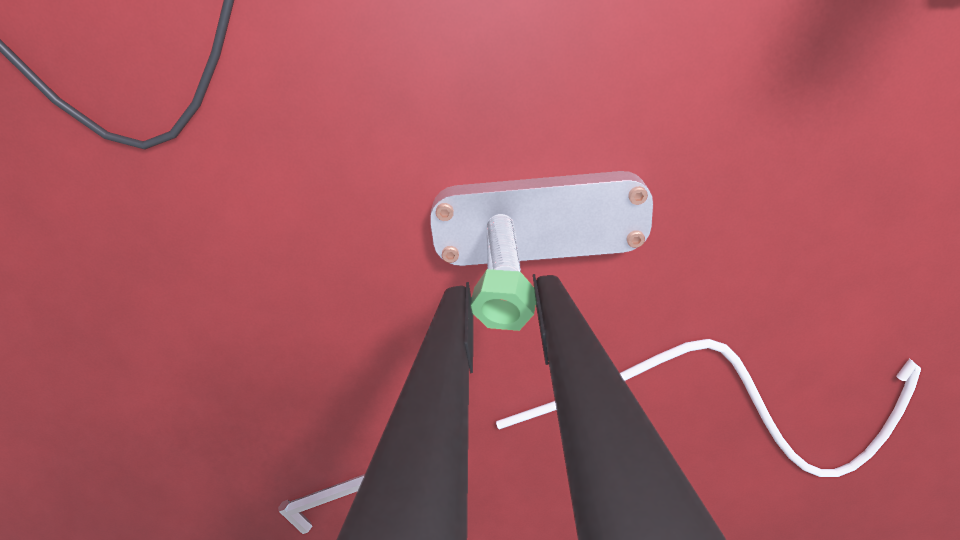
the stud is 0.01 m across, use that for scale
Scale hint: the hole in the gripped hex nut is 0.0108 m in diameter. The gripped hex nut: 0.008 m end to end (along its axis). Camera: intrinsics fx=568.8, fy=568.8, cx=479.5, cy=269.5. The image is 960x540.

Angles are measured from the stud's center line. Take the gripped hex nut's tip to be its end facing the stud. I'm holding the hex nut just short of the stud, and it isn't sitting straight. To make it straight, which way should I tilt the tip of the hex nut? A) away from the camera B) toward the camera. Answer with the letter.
A

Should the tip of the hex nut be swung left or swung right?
It should be swung left.

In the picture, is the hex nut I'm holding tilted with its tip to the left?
No

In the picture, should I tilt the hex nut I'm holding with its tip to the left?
Yes
